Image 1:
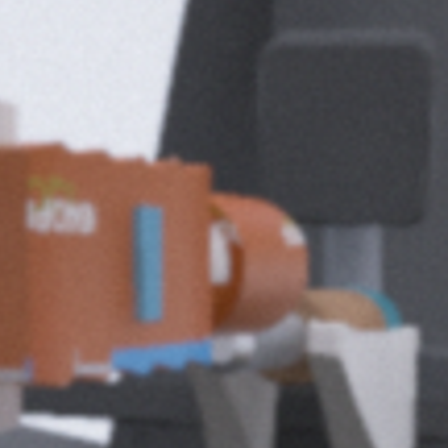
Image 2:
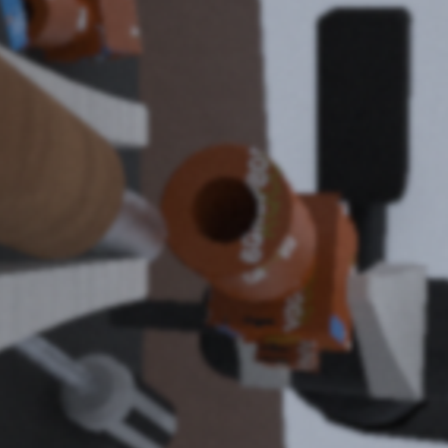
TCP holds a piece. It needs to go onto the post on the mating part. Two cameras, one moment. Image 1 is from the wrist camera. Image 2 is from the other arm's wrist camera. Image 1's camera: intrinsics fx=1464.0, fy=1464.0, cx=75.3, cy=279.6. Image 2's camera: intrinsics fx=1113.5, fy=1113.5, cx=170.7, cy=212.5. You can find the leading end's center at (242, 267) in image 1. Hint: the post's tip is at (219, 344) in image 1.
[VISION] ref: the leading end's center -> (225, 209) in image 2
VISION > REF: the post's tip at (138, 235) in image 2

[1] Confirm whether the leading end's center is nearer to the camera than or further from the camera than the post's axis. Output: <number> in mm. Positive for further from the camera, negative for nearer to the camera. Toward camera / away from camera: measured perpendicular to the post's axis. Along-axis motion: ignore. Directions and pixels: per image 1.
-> -5.1
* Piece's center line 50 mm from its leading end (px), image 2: (279, 266)
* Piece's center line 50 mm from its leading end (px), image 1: (82, 265)
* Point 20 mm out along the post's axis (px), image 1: (167, 350)
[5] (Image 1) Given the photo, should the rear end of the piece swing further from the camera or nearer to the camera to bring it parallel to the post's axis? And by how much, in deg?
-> Nearer, 1°
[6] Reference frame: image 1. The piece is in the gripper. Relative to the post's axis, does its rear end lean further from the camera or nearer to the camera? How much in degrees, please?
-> Further, 1°
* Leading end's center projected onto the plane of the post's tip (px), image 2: (219, 205)
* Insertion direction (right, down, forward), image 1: [0.43, 0.01, 0.90]
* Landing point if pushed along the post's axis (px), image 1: (251, 267)
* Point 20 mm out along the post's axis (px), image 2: (175, 256)
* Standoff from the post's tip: 3.5 mm
